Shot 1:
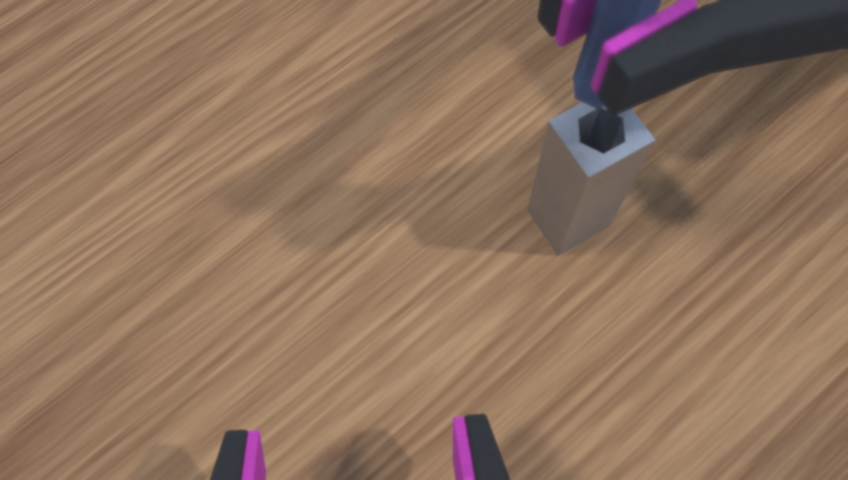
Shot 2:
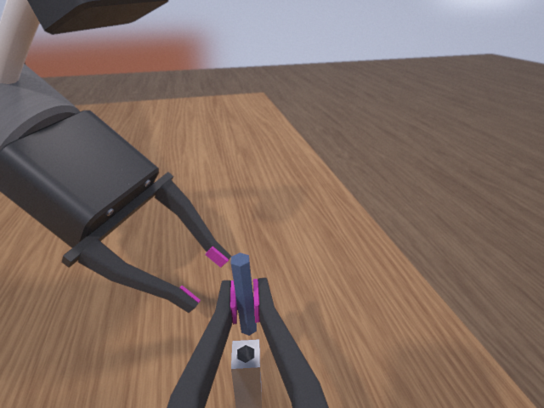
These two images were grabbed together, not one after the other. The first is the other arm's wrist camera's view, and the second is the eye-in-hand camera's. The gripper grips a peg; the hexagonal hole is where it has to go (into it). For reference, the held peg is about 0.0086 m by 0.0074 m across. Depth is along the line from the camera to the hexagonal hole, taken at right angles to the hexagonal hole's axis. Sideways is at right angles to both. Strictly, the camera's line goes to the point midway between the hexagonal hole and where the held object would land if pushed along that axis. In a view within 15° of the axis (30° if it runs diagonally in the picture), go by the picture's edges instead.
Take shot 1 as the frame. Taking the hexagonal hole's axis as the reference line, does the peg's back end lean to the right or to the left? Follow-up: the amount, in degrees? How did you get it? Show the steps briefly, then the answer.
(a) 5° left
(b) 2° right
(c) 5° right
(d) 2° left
Bottom at (595, 87)
20 mm back along its center line: (620, 22)
If it were straight, that would be at (617, 19)
The difference has a component of 3.9 px to the right
At about 6.75 px/mm, that's 3.9 / 6.75 = 0.6 mm
Its back end leans asin(0.6 / 20) = 2° that way, so its bottom points to the left
So: b

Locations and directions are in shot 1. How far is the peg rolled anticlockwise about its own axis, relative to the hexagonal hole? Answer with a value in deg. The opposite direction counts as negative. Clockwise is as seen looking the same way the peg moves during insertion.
2

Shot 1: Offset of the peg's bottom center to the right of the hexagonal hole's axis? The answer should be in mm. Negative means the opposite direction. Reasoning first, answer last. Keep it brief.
Bottom at (595, 87), hexagonal hole at (601, 130)
Gap along the axis ≈ 15.2 mm
Pushed straight in, it lands at (581, 128)
Its miss has a component of 19.4 px to the left
Scale that way ≈ 5.31 px/mm
Offset = 19.4 / 5.31 = 3.7 mm
So: -3.7

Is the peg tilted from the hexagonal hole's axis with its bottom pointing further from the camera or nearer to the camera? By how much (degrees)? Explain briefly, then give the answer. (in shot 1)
If it were straight, the peg would be seen about 31° from end-on
It's seen about 30° from end-on
Its back end leans 31 - 30 = 1° nearer to the camera, so its bottom points further from the camera
So: 1° further
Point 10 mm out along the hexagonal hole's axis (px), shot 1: (611, 104)
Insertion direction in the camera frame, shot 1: [0.03, 0.33, 0.94]
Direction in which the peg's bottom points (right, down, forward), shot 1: [0.01, 0.30, 0.95]
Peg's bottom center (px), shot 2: (248, 328)
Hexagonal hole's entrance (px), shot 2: (245, 353)
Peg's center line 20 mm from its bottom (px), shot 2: (245, 299)
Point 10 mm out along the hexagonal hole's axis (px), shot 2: (244, 340)
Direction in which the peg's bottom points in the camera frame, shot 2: [0.05, 0.84, 0.53]
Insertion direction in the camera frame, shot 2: [0.01, 0.85, 0.53]
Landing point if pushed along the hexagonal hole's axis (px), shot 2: (250, 348)
